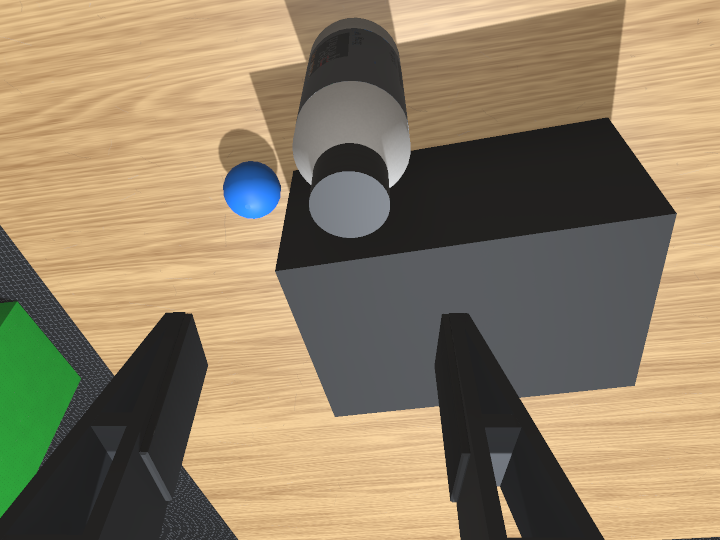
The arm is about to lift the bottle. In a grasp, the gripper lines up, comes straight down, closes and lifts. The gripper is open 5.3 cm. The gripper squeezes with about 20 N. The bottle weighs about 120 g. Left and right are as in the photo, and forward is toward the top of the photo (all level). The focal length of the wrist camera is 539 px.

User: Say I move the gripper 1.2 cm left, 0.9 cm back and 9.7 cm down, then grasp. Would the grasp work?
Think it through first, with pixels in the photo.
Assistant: Open fingertips: (232, 153) and (376, 153)
Their height above the table: 10.0 cm
Way in: a finger hits the bottle at (378, 180).
Answer: No

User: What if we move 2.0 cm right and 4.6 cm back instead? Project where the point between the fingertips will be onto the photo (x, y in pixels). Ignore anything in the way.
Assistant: (398, 446)

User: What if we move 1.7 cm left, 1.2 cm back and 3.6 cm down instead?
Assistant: (271, 269)

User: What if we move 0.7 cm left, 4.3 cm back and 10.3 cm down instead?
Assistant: (322, 216)

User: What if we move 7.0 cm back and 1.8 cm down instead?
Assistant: (333, 435)

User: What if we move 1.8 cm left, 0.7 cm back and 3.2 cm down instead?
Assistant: (263, 266)

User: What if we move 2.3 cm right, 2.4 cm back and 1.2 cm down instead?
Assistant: (411, 364)

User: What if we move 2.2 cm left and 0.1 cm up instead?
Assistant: (220, 341)

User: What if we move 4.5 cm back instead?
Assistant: (325, 444)
